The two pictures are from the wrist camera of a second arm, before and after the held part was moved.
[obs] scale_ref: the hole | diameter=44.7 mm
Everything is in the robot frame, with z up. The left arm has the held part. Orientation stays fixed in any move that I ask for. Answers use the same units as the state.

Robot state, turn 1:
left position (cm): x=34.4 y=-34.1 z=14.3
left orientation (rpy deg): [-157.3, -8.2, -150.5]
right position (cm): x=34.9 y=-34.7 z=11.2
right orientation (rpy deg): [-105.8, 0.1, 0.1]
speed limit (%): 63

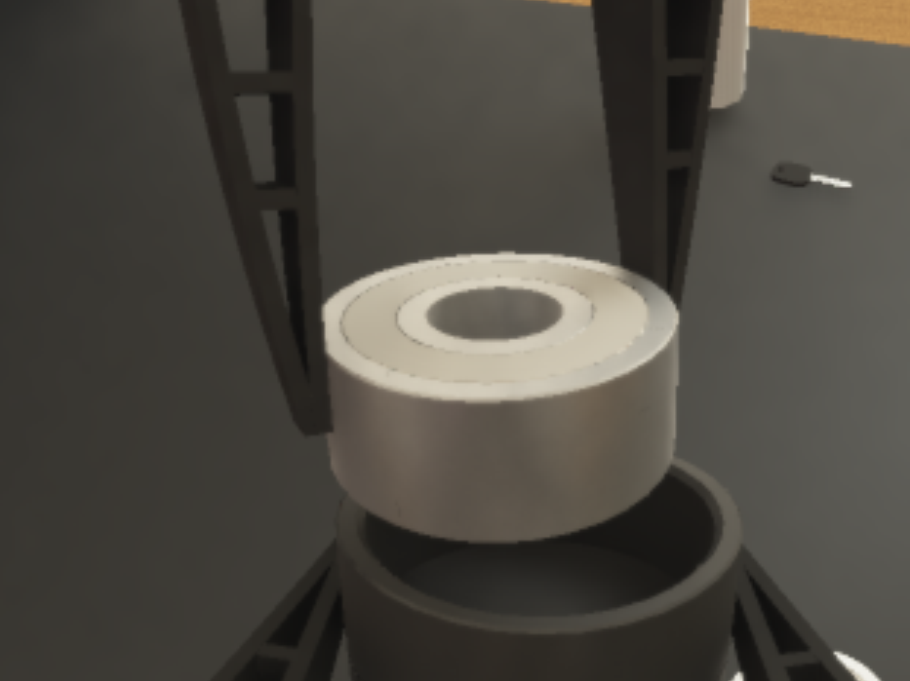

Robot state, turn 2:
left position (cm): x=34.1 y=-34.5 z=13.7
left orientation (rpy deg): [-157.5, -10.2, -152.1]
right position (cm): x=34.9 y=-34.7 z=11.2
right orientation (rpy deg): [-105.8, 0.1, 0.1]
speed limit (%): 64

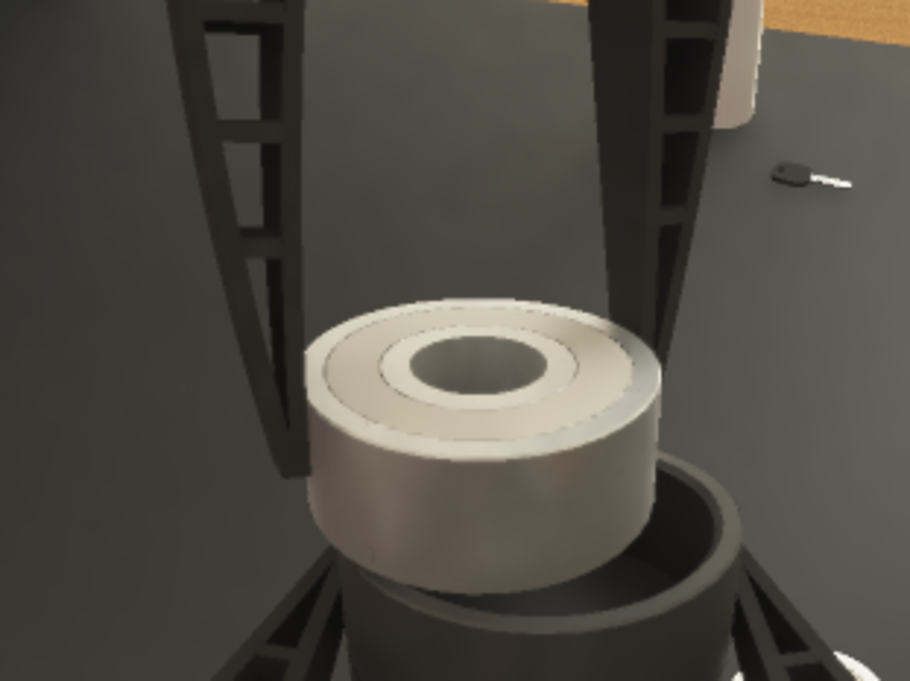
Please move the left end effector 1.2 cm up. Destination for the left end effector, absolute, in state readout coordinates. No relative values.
x=34.1 y=-34.5 z=14.9

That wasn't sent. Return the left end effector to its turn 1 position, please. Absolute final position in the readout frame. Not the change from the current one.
x=34.4 y=-34.1 z=14.3
